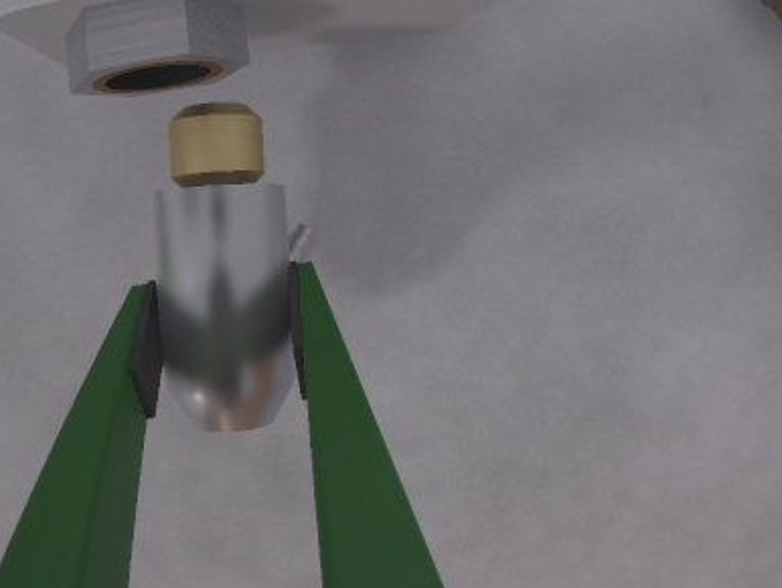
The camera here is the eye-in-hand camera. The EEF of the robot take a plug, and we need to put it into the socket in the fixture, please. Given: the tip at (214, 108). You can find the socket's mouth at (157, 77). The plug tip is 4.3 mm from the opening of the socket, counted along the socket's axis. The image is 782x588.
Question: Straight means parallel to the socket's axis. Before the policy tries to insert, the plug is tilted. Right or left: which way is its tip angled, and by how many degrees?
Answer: Right, 5 degrees

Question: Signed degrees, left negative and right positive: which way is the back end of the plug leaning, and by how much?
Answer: -5°

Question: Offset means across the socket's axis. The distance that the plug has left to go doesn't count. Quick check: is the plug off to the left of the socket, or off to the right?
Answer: It's off to the right.

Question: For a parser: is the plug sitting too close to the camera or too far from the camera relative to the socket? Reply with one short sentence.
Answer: It is too far from the camera.

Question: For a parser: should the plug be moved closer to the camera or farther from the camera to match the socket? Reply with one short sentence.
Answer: It should be moved closer to the camera.

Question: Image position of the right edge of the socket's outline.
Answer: (210, 70)

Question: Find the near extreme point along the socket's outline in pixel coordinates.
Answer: (154, 66)

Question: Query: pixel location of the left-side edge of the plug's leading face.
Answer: (181, 109)

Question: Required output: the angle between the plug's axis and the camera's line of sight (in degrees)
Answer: 80

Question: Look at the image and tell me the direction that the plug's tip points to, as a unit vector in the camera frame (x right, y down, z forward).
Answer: [-0.05, -0.99, -0.11]

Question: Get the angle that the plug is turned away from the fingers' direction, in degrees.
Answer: 60

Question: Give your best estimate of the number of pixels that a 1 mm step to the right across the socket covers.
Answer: 6.4

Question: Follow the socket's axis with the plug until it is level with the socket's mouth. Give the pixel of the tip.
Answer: (211, 83)

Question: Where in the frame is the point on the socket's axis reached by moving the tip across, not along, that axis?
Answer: (160, 104)

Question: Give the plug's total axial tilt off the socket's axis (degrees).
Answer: 5
